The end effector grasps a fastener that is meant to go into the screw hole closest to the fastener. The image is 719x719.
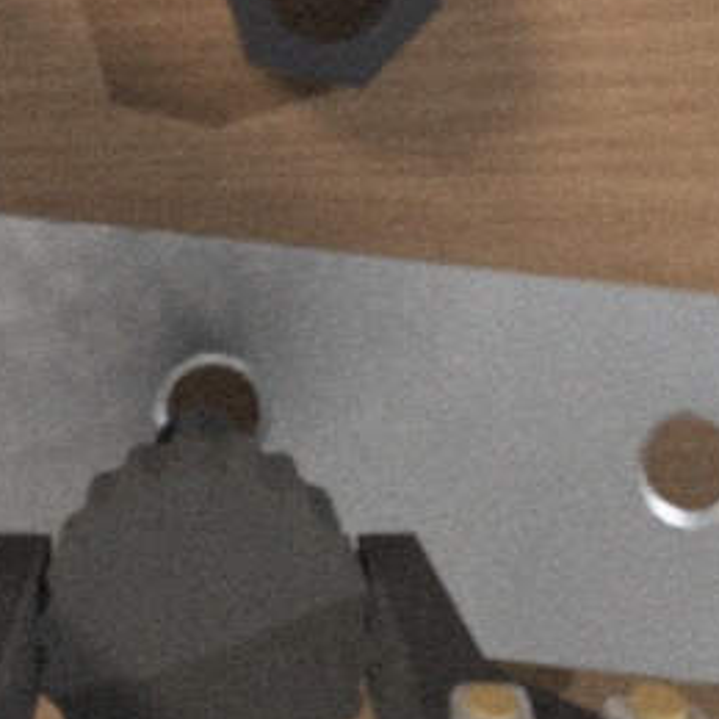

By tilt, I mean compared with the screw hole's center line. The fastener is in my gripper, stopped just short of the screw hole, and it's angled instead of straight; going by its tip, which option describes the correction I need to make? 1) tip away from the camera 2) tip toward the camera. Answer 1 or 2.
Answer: 2

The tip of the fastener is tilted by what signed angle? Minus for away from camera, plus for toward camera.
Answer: -2°

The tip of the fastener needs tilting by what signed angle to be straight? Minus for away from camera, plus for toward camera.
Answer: +2°

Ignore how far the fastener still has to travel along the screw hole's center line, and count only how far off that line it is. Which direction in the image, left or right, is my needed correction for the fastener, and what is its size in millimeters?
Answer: Right, 2.8 mm

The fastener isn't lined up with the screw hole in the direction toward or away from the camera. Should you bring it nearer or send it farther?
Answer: Nearer

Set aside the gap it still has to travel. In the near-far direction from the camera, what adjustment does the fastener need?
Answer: Move it nearer the camera.
